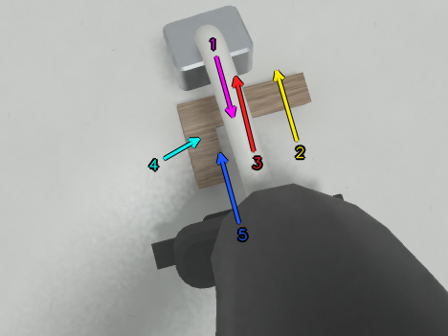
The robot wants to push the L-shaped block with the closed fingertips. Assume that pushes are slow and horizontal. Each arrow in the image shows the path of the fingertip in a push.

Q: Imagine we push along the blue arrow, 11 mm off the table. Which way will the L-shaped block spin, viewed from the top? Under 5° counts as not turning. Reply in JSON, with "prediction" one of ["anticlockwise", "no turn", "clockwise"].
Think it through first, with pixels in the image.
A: The push goes from [238, 222] to [220, 154].
In the image, it goes mostly up.
The center of mass is at [231, 120].
The push's line passes left of the center of mass.
Pushing up, left of the center of mass, turns it clockwise.
Answer: {"prediction": "clockwise"}
